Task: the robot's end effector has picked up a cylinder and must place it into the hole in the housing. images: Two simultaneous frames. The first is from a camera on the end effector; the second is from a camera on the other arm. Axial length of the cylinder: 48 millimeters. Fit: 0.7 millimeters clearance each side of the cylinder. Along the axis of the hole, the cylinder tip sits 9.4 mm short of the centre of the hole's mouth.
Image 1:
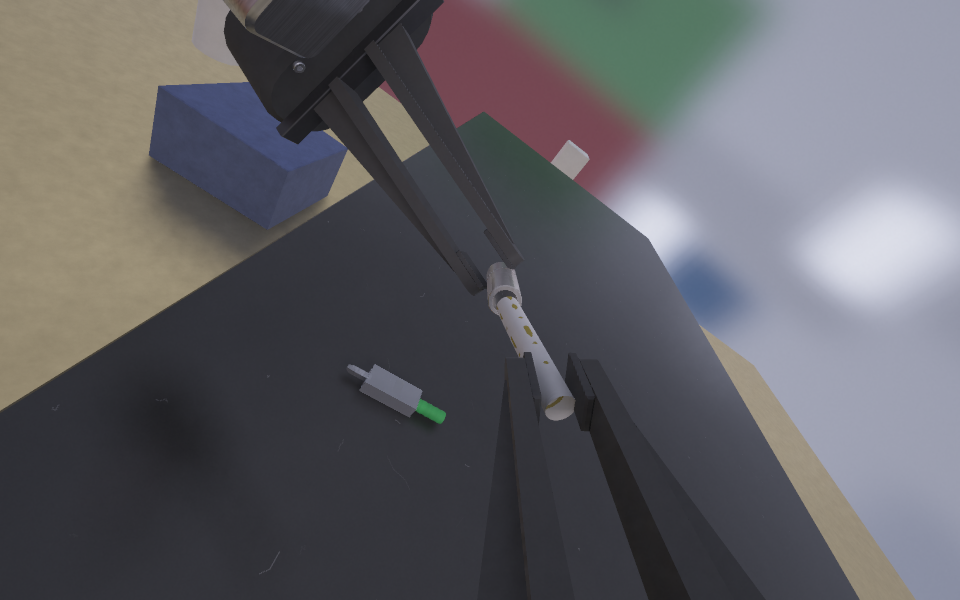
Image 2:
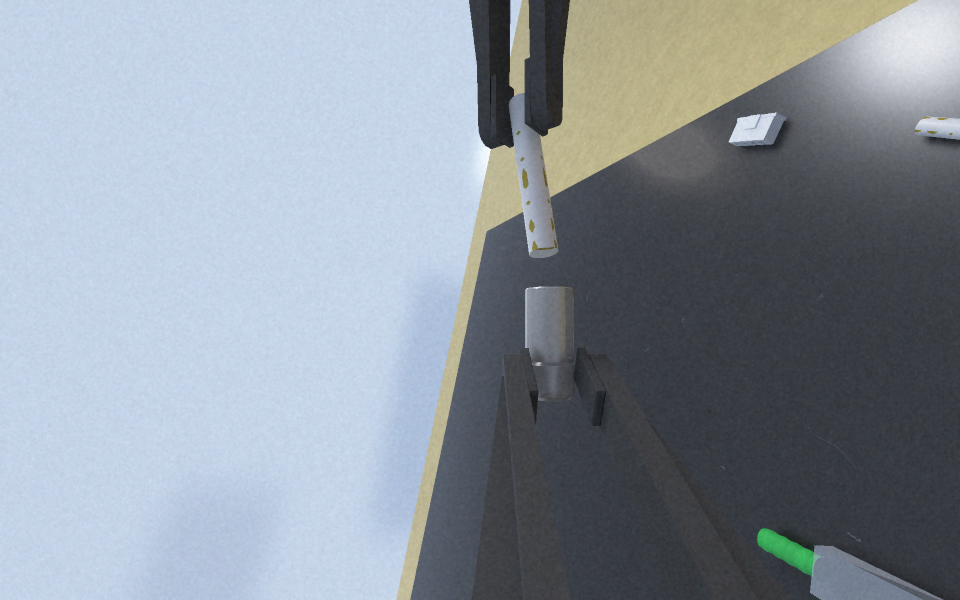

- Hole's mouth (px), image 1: (504, 301)
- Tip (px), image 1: (507, 306)
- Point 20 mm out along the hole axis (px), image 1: (508, 326)
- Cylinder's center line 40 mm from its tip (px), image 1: (548, 385)
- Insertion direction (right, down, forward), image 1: [0.00, -0.40, 0.92]
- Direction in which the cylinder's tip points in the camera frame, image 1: [-0.20, -0.48, 0.85]
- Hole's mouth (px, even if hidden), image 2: (548, 288)
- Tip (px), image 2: (543, 252)
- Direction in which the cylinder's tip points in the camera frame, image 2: [0.09, 0.96, -0.26]
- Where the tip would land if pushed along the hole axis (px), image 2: (544, 287)
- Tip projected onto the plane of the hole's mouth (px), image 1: (505, 295)
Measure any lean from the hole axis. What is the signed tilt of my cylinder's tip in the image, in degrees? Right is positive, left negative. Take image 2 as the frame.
7°
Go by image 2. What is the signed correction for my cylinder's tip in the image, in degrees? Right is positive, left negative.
-7°
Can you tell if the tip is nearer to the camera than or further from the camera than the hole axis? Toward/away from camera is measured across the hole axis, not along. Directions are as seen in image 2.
Nearer
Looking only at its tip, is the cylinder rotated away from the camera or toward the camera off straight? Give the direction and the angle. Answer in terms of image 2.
Toward the camera, 11°
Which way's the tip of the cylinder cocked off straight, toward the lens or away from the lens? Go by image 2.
Toward
